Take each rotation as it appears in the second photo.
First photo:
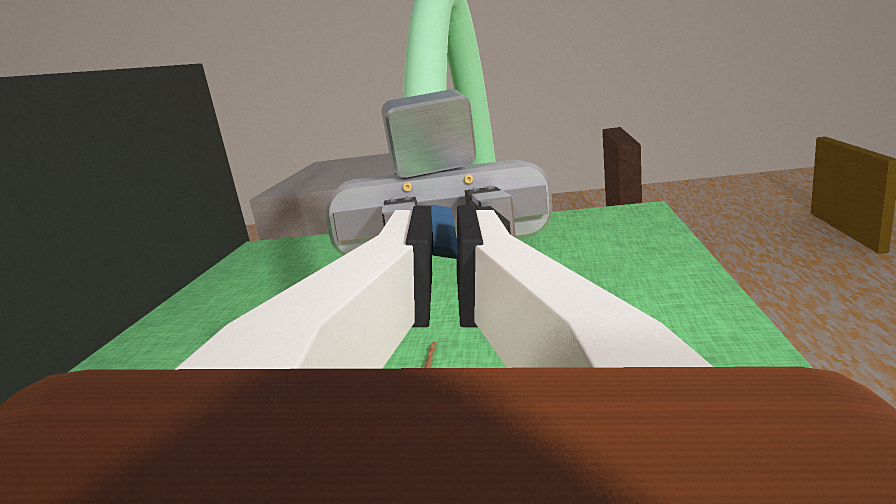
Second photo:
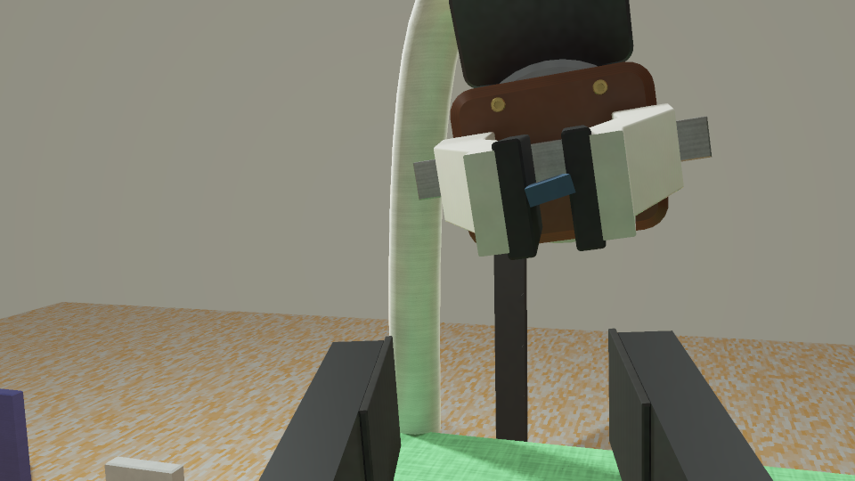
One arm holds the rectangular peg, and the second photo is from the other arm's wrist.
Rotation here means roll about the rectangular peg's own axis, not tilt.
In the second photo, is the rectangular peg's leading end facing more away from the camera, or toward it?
toward
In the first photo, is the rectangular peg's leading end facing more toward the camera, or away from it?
away
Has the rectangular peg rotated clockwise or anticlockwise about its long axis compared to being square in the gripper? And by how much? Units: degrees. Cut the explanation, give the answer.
10° anticlockwise
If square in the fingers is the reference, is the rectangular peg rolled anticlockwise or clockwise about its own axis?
anticlockwise
